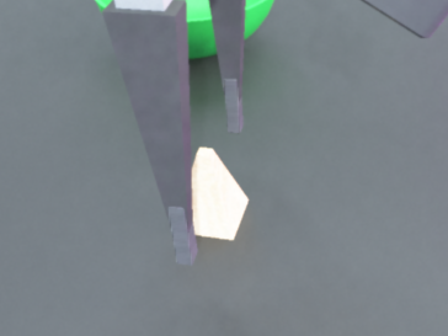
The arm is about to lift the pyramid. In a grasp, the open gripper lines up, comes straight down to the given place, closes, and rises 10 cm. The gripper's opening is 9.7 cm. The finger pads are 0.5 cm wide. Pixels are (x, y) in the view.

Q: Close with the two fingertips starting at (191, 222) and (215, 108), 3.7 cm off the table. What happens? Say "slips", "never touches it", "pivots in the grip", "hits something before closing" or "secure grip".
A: secure grip
